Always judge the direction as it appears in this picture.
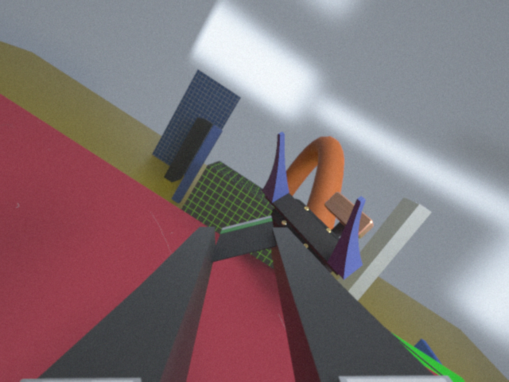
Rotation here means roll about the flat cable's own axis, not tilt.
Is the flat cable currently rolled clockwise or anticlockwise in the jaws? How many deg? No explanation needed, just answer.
Anticlockwise, 16°
